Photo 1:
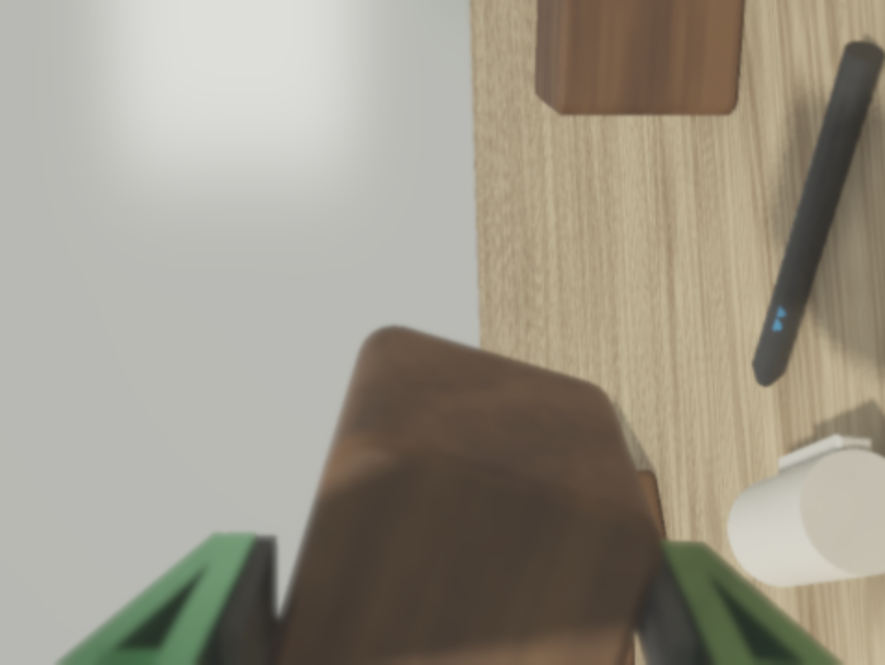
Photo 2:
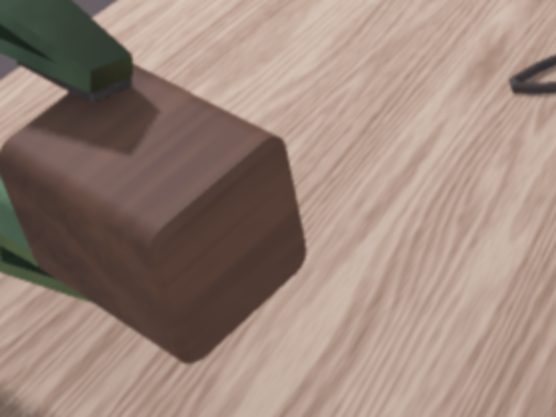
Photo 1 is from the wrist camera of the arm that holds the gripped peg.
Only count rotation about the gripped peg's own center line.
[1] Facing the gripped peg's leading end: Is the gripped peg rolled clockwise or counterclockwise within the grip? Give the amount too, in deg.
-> 16 deg counterclockwise
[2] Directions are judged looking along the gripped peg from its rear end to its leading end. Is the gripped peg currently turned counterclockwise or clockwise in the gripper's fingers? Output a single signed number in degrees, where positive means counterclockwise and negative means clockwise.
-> -16
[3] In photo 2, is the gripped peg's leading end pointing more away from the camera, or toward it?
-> toward
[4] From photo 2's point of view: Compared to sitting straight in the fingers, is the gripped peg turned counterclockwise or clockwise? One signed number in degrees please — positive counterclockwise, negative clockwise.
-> 16
